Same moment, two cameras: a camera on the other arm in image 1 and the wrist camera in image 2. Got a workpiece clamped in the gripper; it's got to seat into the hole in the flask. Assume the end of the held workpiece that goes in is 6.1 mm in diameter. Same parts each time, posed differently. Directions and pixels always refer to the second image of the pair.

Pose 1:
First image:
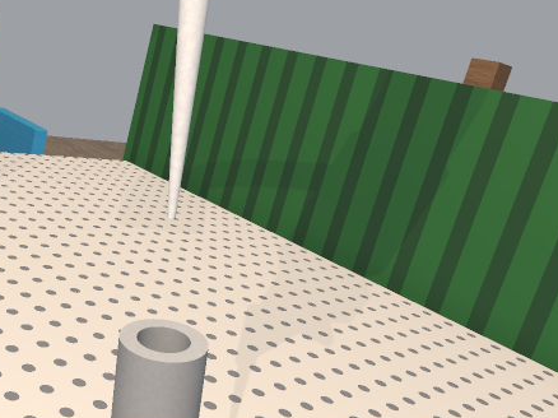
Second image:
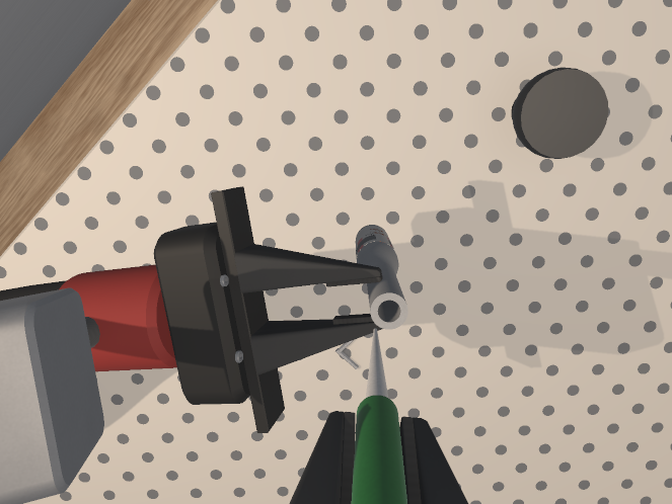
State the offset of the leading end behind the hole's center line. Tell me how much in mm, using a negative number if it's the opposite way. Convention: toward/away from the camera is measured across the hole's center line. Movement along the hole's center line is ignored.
-2
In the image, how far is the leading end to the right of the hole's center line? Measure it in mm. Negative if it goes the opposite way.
-6
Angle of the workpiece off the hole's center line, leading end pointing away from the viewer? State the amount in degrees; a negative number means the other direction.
+1
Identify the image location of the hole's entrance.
x=389, y=311
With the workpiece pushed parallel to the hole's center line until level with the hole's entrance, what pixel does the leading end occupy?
x=372, y=309

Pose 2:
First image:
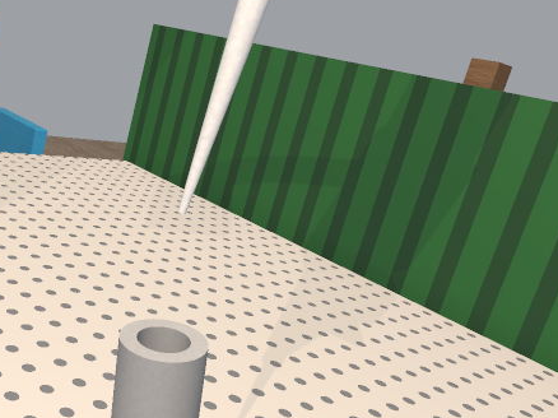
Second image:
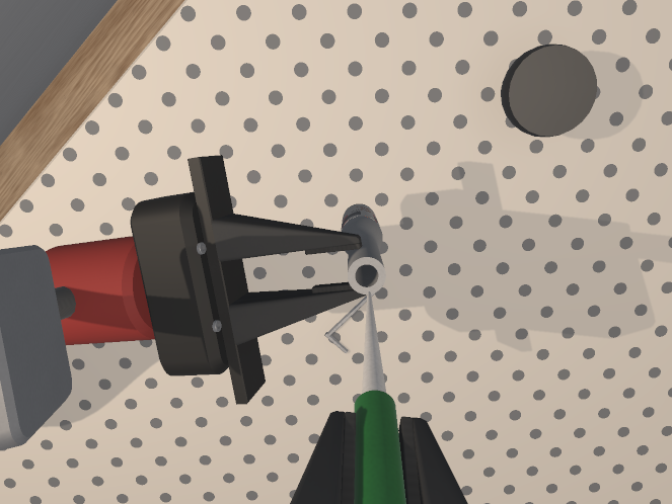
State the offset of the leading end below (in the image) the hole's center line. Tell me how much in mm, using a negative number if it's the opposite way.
0
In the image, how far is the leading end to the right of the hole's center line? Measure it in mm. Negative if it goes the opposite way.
0
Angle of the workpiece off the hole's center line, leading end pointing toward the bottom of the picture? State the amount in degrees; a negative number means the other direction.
-11
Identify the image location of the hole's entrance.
x=366, y=275
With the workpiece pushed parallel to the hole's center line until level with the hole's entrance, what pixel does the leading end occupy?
x=366, y=277

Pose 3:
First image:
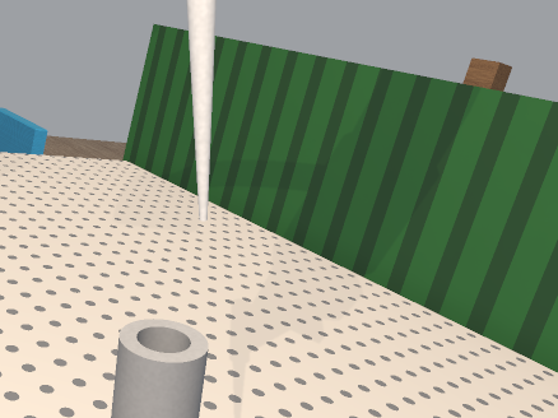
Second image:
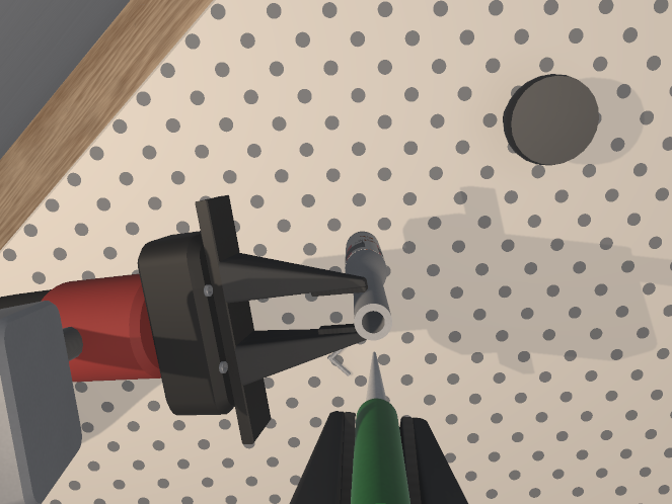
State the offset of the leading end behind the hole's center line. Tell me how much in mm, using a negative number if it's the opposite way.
+4
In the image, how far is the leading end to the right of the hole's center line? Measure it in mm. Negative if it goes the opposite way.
-1
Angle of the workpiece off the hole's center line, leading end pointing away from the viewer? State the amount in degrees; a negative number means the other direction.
+8
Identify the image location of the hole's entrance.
x=373, y=322
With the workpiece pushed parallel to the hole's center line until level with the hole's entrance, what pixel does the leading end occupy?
x=371, y=331

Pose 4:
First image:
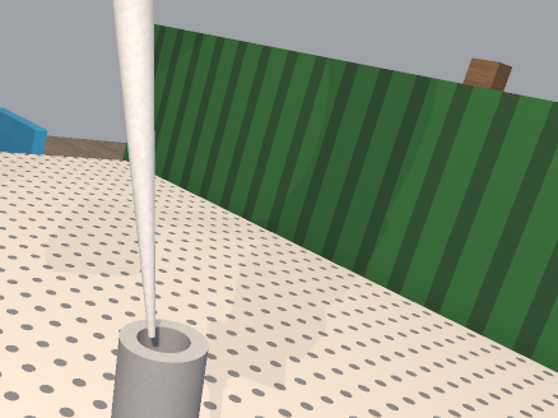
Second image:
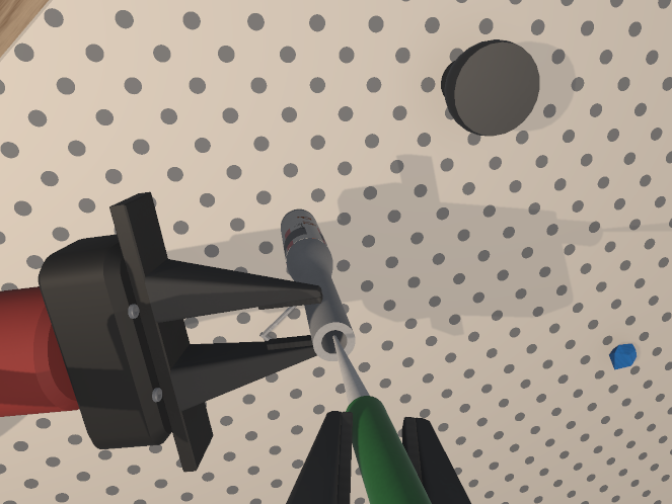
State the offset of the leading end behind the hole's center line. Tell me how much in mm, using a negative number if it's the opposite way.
-2
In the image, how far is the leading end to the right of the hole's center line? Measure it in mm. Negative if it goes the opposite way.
+1
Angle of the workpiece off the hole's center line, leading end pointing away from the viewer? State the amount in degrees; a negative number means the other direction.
+9
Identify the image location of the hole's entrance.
x=334, y=342
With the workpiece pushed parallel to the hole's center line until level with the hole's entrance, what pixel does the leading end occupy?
x=334, y=336

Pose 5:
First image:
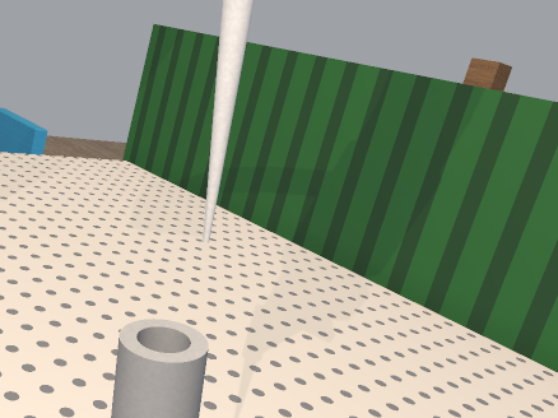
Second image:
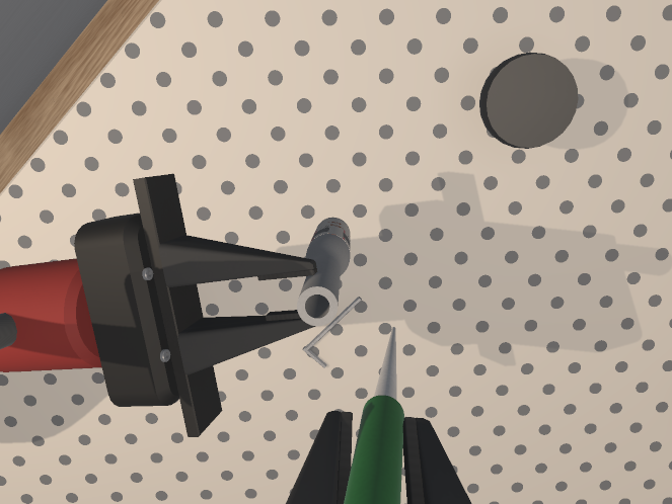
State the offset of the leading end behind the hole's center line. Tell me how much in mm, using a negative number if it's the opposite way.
+6
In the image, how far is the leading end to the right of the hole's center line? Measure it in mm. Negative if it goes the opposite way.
+26
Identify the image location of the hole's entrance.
x=317, y=306
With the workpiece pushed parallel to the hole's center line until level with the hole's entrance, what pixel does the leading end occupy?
x=391, y=319
